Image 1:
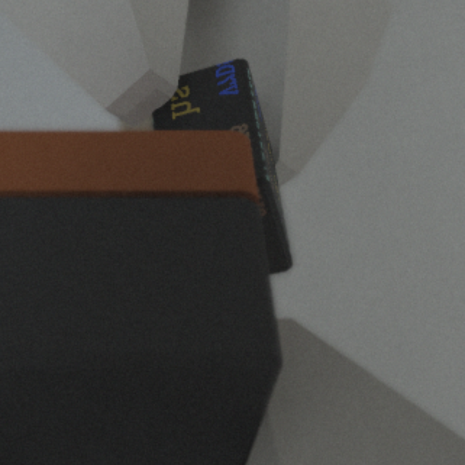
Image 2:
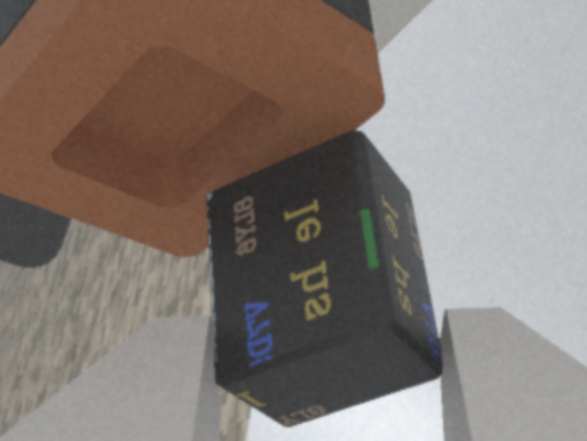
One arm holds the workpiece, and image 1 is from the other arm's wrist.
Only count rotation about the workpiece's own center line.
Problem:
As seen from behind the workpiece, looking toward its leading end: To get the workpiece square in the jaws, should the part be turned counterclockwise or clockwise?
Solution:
clockwise

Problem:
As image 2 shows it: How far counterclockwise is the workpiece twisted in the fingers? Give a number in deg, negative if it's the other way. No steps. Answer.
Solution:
27

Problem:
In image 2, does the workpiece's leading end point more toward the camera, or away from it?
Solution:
away
